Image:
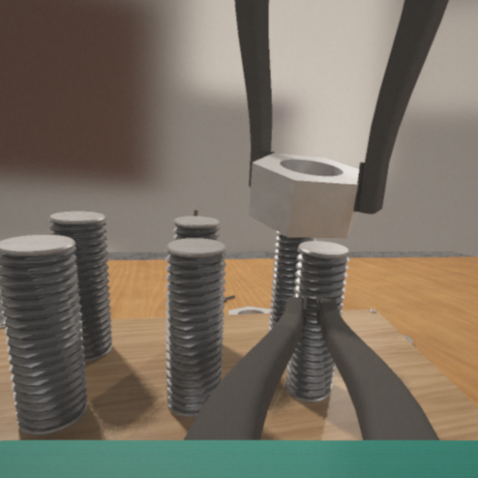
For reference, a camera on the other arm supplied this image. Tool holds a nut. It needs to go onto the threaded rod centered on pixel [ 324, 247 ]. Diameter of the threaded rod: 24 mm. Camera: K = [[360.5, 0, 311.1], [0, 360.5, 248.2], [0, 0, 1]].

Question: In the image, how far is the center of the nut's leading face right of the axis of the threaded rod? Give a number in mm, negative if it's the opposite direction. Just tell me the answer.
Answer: -9.6
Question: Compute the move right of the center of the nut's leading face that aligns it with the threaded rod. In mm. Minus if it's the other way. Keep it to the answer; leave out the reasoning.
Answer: +9.6
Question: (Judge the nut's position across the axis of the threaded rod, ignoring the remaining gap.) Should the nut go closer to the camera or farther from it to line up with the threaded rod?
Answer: Farther
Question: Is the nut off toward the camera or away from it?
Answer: toward
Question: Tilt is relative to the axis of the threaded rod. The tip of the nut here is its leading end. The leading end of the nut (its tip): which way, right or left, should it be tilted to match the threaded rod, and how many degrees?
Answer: Right, 3°
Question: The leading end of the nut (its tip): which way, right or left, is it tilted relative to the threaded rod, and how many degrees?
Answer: Left, 3°
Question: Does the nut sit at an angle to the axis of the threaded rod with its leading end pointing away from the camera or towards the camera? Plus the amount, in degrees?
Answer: away, 10 deg
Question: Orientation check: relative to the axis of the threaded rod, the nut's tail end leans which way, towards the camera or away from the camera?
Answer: towards
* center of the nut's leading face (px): (304, 217)
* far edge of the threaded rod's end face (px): (324, 241)
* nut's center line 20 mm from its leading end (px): (311, 168)
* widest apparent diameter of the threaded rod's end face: 48 px
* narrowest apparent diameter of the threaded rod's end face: 12 px
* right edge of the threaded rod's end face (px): (348, 249)
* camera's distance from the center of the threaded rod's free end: 16.2 cm
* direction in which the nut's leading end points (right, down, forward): [-0.14, 0.89, 0.43]
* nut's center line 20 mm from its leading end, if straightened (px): (309, 166)
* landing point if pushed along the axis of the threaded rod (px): (301, 254)
